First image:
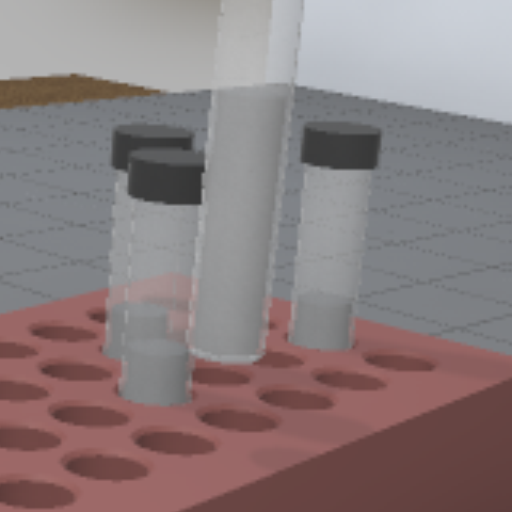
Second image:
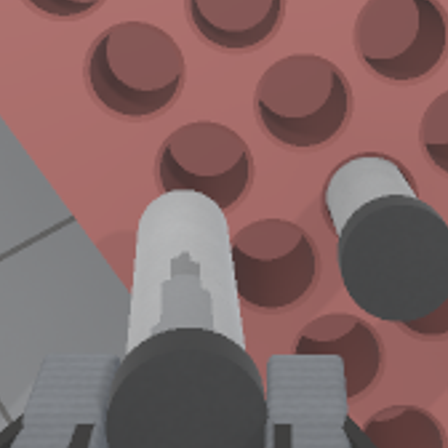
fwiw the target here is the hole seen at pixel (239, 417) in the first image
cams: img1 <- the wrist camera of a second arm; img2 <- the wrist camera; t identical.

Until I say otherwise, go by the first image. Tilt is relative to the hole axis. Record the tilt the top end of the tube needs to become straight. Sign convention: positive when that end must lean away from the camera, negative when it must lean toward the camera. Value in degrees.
-2°

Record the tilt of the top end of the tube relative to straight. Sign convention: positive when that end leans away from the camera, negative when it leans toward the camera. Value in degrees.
2°

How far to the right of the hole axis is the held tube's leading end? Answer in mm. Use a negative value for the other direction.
-3

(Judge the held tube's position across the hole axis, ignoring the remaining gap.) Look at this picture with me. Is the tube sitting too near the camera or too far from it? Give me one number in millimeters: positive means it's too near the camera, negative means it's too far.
+16 mm

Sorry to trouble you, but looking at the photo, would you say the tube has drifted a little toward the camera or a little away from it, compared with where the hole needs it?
toward
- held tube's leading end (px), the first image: (224, 354)
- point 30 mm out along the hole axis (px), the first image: (253, 254)
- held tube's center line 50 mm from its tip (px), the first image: (256, 55)
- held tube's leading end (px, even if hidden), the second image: (183, 231)
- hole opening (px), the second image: (271, 266)
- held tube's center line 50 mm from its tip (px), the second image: (185, 335)
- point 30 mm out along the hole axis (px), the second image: (278, 315)
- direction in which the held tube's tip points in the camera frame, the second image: [-0.13, -0.19, 0.97]
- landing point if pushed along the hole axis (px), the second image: (185, 211)
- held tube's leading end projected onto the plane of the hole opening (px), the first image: (216, 444)

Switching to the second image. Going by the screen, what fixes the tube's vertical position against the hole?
Bring it lower

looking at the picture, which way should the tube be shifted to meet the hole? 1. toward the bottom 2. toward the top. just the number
1
